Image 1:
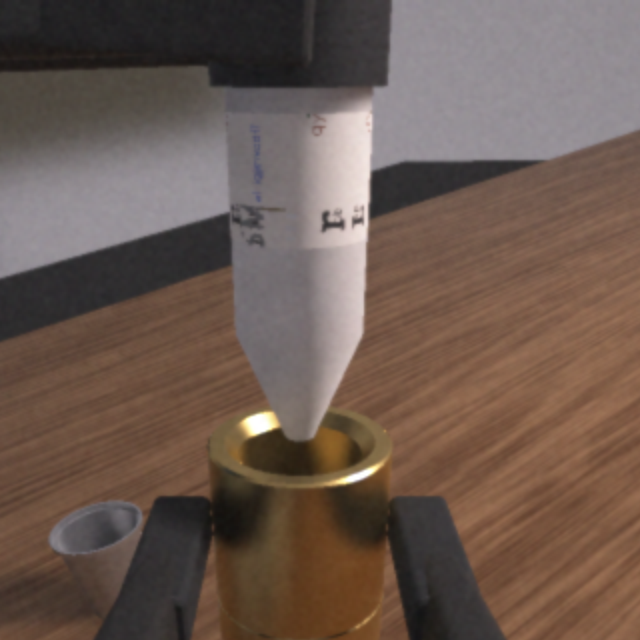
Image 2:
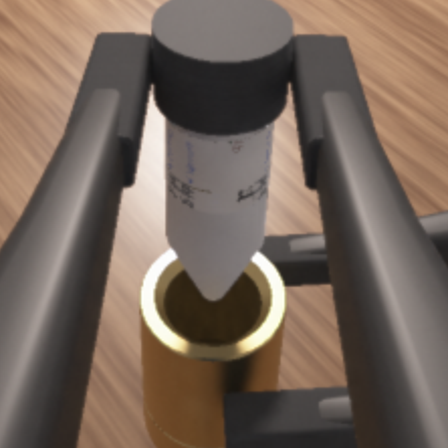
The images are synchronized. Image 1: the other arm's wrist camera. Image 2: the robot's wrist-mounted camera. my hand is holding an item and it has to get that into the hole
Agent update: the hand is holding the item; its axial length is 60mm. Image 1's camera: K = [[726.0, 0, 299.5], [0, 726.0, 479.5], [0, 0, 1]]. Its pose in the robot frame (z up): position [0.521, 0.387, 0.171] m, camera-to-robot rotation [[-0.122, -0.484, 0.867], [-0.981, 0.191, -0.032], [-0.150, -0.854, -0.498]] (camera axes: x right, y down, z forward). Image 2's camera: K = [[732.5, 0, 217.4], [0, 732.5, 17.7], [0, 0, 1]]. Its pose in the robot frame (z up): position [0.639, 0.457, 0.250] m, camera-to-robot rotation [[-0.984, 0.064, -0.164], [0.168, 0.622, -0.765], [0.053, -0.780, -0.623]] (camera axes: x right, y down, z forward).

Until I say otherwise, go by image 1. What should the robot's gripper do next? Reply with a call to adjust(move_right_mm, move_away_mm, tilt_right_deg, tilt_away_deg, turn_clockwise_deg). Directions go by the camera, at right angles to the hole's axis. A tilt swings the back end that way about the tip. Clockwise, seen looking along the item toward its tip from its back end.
adjust(0.0, 0.0, 0, 0, 0)

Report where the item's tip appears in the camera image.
(299, 434)

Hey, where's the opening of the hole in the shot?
(299, 439)

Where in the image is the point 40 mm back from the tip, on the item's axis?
(298, 146)

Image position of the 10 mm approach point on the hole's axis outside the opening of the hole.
(299, 378)

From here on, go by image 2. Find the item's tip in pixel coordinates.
(213, 290)

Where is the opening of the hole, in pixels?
(213, 293)

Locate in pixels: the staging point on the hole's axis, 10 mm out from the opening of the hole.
(214, 257)

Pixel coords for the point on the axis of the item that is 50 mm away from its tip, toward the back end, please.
(220, 75)

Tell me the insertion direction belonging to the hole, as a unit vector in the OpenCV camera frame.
[-0.03, 0.86, 0.50]

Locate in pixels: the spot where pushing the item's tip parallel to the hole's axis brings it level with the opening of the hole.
(213, 293)

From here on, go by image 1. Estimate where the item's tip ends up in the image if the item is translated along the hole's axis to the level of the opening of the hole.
(299, 439)
